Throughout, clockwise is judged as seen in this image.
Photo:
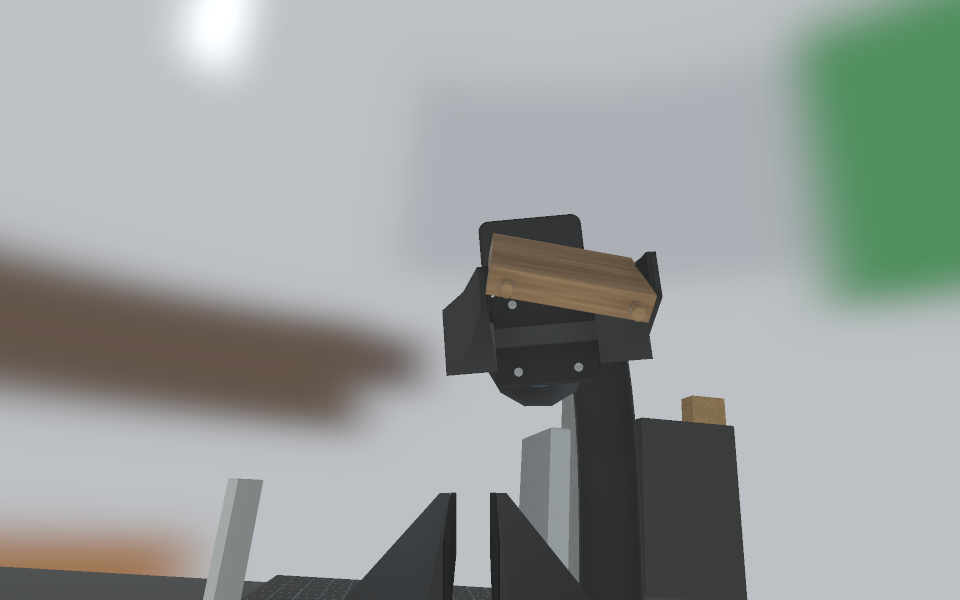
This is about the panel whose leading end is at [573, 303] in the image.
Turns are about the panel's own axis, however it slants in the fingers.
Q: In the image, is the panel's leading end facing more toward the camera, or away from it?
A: toward
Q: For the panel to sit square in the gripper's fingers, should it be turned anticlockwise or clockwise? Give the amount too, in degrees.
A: 15° anticlockwise
